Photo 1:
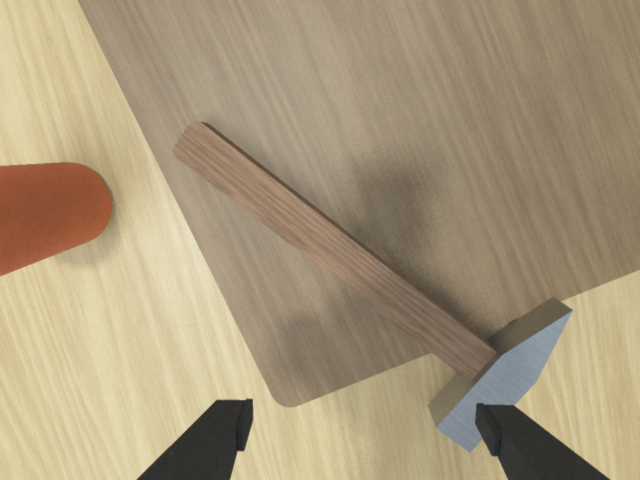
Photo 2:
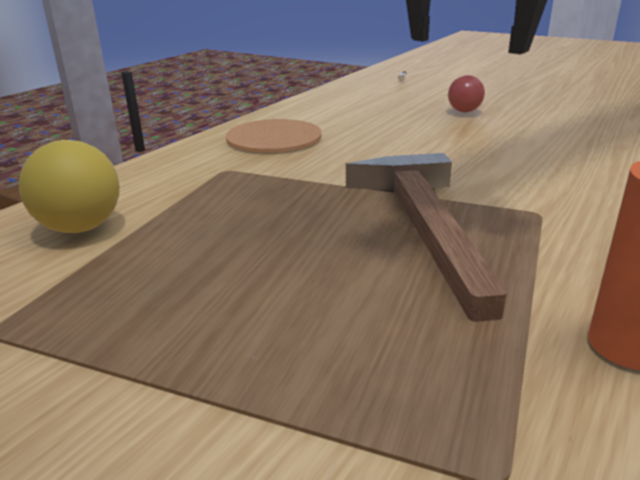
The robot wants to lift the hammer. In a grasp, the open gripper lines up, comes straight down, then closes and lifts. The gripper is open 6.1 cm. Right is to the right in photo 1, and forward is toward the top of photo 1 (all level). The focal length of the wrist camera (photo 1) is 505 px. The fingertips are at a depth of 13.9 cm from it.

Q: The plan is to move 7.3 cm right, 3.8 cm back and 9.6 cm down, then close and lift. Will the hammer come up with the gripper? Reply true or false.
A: false

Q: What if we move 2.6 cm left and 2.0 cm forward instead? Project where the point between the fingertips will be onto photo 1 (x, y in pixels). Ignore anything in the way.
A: (266, 342)

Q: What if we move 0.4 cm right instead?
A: (377, 410)

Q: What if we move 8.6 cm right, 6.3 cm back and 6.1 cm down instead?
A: (559, 477)

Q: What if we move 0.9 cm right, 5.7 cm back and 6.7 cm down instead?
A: (372, 453)

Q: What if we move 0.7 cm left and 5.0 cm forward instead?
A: (341, 232)

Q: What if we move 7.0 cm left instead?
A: (113, 408)

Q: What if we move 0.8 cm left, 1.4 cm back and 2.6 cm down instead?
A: (333, 408)
